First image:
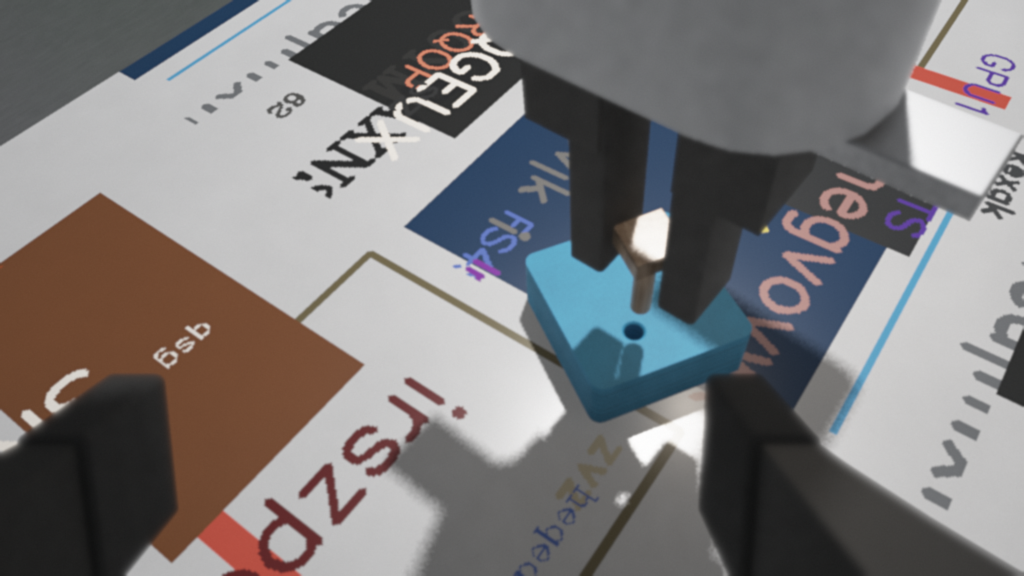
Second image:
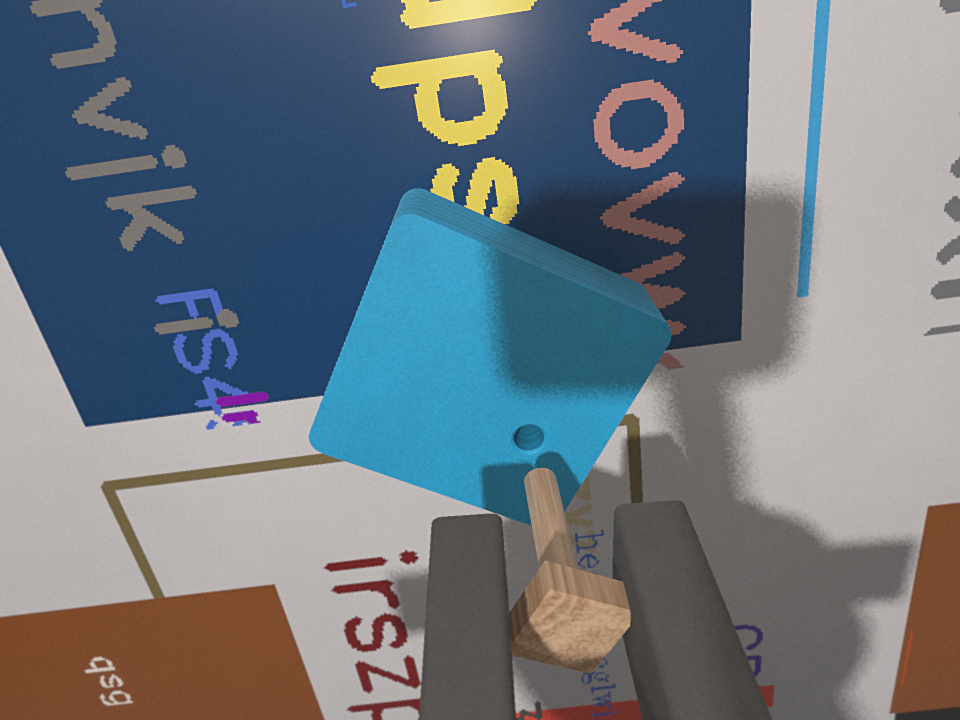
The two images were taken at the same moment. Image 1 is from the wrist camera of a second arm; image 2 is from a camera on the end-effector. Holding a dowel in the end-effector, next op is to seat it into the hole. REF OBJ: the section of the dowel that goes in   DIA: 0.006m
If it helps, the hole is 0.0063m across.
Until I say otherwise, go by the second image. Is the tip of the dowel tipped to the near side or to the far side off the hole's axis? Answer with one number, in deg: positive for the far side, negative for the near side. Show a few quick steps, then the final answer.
If it were straight, the dowel would be seen about 37° from end-on
It's seen about 42° from end-on
Its back end leans 42 - 37 = 5° to the far side, so its tip points to the near side
Answer: -5
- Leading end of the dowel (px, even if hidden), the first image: (640, 306)
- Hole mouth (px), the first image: (634, 331)
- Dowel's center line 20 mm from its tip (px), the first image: (645, 268)
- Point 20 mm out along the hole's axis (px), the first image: (639, 290)
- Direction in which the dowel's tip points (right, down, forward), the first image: [0.06, 0.54, 0.84]
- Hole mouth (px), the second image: (529, 439)
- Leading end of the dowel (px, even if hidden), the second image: (539, 478)
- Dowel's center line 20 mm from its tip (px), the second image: (556, 560)
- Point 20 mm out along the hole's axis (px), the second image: (537, 501)
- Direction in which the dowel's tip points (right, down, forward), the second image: [-0.07, -0.52, 0.85]
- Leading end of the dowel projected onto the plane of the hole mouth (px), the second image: (533, 439)
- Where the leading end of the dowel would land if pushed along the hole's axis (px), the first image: (636, 332)
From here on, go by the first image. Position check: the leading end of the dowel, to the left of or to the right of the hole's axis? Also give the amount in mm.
0.8 mm right
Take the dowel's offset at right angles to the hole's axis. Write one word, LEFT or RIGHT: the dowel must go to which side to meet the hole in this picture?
LEFT
